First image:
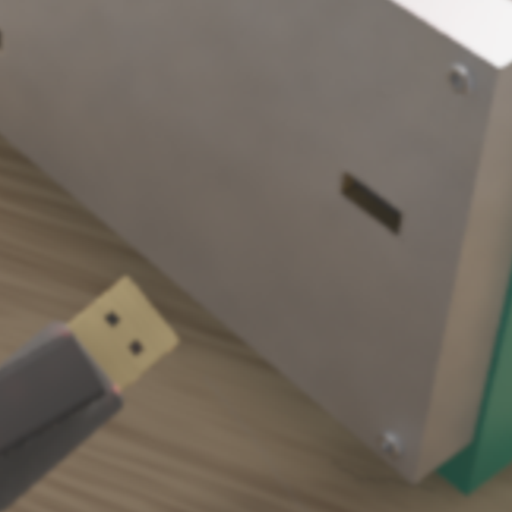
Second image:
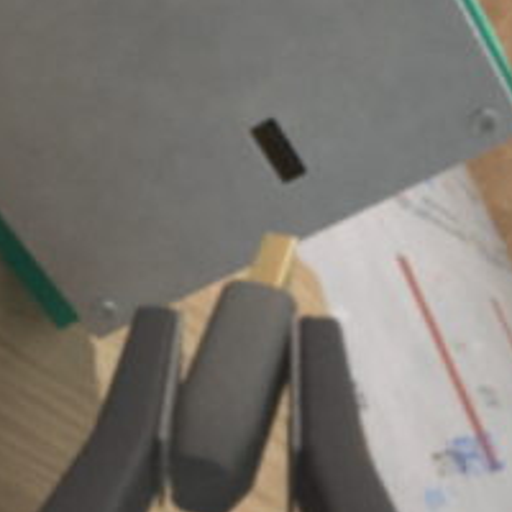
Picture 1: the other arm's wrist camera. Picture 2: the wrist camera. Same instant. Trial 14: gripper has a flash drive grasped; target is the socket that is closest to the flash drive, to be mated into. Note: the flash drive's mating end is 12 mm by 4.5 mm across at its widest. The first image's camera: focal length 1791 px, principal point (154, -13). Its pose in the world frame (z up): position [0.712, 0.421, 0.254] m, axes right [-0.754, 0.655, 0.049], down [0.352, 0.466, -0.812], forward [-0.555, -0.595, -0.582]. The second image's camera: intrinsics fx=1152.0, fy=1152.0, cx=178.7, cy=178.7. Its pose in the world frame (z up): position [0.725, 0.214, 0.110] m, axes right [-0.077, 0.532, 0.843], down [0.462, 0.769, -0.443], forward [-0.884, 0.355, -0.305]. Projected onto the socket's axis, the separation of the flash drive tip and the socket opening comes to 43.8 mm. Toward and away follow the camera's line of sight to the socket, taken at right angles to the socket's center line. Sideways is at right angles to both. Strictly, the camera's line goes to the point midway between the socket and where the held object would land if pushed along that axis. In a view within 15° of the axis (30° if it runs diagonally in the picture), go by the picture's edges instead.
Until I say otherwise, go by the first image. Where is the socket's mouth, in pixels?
(371, 203)
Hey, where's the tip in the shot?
(150, 310)
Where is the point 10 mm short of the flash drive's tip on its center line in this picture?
(98, 354)
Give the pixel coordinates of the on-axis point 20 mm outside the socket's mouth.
(280, 258)
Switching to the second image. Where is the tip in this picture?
(279, 267)
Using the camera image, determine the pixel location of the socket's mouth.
(278, 151)
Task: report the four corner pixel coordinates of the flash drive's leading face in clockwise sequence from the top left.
(265, 231), (297, 236), (293, 301), (263, 295)
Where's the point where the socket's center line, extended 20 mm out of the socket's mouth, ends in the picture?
(278, 205)
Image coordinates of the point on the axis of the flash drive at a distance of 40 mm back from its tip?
(199, 485)
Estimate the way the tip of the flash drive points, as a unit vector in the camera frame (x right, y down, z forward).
[0.30, -0.57, 0.77]
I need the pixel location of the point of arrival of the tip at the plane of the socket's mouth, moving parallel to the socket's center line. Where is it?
(279, 134)
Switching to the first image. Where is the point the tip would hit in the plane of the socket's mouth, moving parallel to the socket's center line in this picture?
(360, 185)
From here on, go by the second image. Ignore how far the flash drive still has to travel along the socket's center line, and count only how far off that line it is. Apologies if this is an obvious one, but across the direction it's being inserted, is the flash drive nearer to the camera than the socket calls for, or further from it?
nearer
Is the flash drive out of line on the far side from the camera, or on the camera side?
On the camera side, 3 mm.
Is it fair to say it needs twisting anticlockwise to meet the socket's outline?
Yes
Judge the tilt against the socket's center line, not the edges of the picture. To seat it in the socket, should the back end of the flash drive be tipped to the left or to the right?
right
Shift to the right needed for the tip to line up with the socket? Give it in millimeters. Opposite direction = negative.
0
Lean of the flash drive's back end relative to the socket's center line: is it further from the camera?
yes
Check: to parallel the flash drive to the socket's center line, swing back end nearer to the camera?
yes
